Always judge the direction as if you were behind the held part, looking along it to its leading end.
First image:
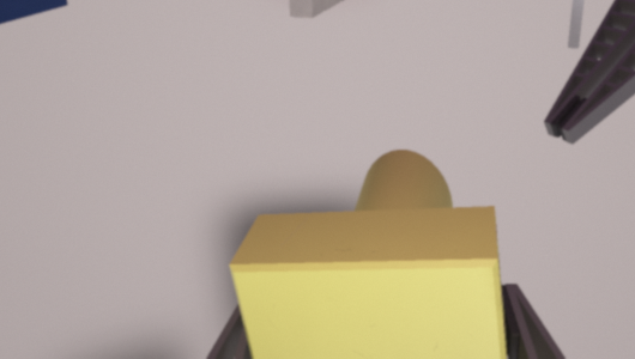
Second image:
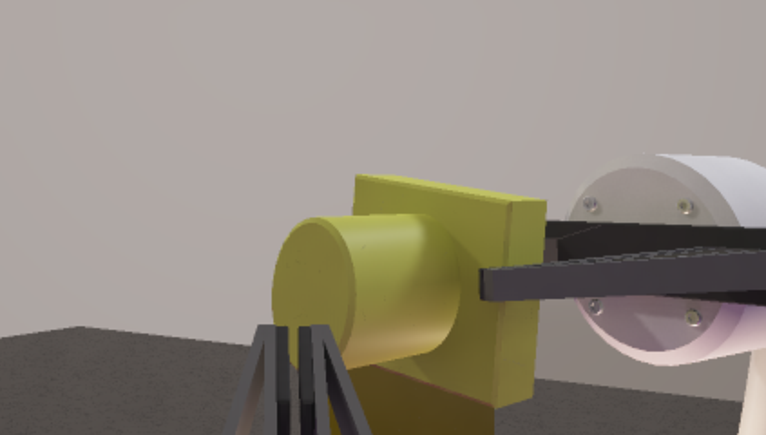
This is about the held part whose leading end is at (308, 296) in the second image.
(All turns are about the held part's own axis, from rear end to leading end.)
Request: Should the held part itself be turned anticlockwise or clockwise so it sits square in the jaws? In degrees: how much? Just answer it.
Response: Clockwise, 7.9 degrees
